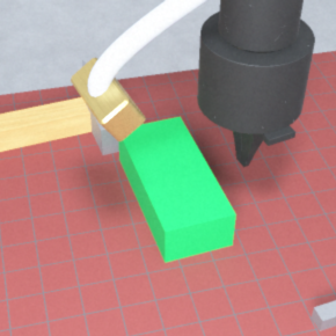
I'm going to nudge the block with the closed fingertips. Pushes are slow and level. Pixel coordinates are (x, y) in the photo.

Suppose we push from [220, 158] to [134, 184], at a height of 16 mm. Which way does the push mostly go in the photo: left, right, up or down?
left

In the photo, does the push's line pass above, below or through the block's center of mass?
Above it

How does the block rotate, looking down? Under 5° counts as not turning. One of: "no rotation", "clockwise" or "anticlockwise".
anticlockwise
